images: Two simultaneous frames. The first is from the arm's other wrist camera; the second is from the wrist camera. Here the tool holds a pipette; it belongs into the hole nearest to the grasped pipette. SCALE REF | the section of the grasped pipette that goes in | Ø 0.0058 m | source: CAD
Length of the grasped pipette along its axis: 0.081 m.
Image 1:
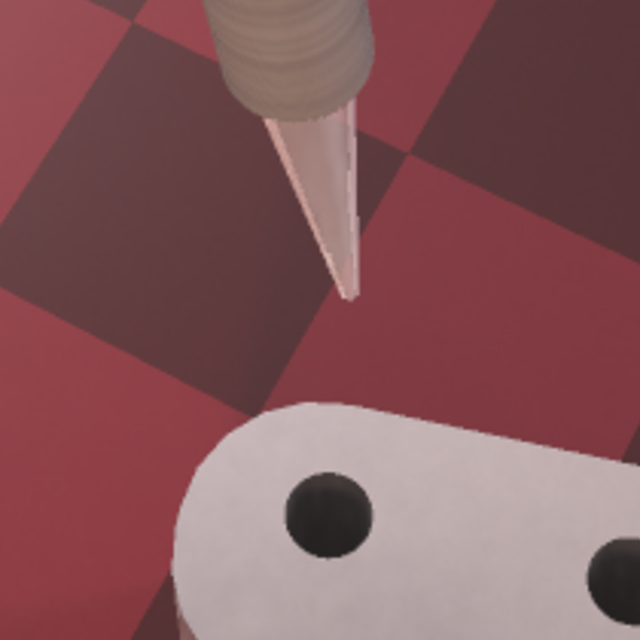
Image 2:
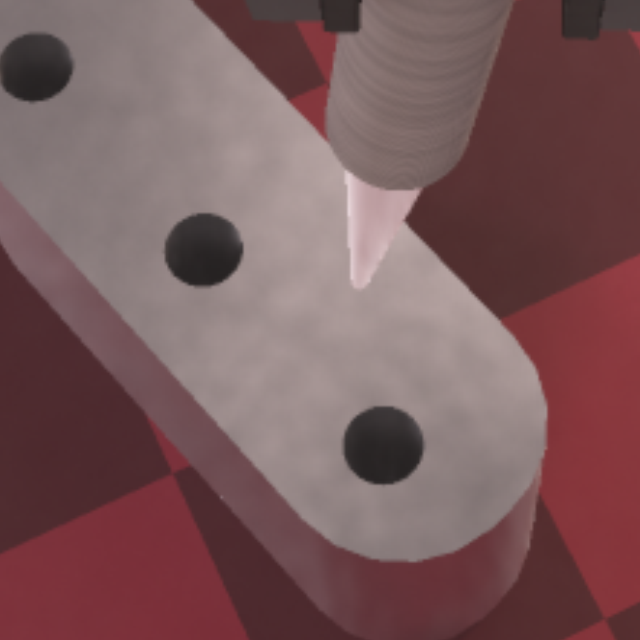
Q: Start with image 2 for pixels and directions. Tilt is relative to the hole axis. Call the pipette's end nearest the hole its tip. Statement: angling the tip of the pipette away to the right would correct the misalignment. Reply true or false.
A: true

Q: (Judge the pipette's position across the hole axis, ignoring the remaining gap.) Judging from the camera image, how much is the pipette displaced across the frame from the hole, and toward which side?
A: 0.9 mm toward the left

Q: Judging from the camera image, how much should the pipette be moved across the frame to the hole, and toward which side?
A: 0.9 mm toward the right

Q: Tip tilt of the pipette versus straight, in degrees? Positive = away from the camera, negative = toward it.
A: +3.4°
